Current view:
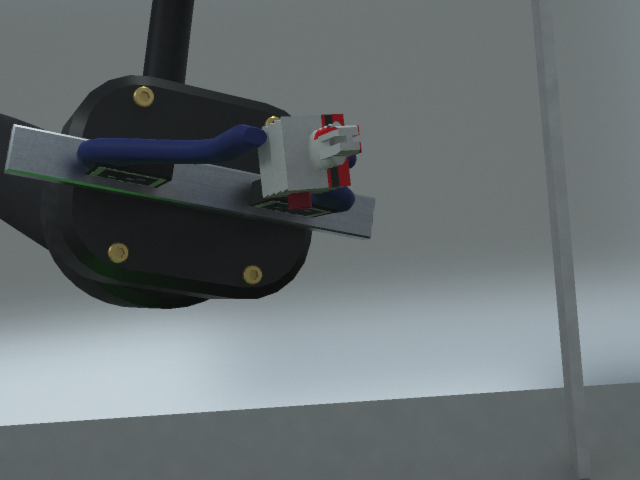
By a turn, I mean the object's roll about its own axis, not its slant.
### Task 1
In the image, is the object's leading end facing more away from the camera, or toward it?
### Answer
Toward
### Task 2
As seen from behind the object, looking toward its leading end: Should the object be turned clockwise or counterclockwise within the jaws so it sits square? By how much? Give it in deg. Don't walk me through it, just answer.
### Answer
15 degrees counterclockwise
